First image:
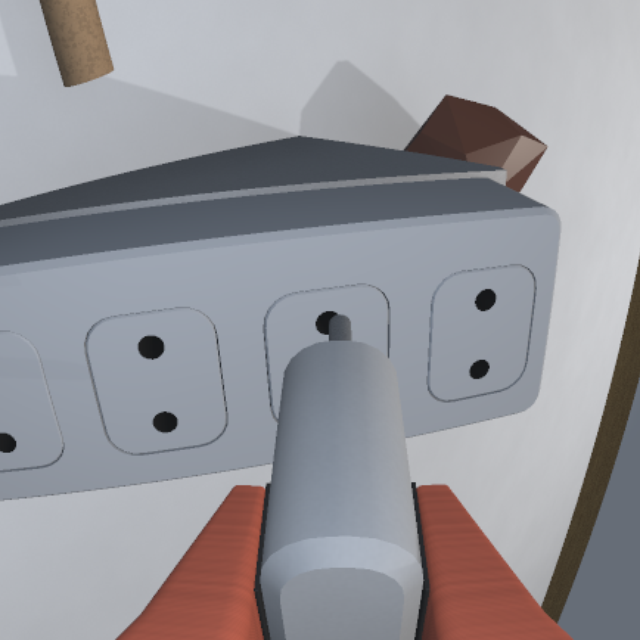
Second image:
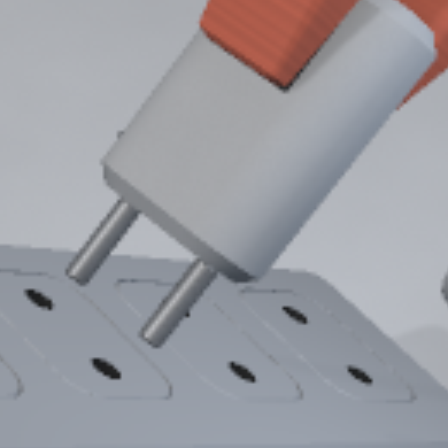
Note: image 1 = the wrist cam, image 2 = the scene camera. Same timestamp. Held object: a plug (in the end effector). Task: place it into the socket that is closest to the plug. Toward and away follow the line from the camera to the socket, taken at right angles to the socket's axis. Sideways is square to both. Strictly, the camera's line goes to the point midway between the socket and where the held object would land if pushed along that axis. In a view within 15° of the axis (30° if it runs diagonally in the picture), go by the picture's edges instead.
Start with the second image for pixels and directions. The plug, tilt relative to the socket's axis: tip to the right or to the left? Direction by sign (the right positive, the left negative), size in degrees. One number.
-5
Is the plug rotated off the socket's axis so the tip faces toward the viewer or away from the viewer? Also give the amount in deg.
Toward, 16°
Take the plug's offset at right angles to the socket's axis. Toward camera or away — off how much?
2.6 mm toward the camera.
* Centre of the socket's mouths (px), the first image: (329, 360)
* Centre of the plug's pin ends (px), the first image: (340, 361)
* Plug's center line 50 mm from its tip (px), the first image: (341, 551)
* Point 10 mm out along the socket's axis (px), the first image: (341, 383)
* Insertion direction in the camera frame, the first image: [-0.31, -0.39, 0.87]
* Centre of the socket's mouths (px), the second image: (72, 333)
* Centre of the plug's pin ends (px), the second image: (110, 310)
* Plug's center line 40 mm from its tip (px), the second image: (264, 109)
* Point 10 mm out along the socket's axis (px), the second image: (102, 285)
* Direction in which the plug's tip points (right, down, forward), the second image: [-0.57, 0.77, 0.27]
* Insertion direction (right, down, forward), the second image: [-0.43, 0.74, 0.52]
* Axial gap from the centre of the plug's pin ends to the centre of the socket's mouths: 0.80 cm
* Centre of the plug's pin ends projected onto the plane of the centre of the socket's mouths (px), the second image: (86, 348)
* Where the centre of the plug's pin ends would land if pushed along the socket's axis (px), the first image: (330, 344)
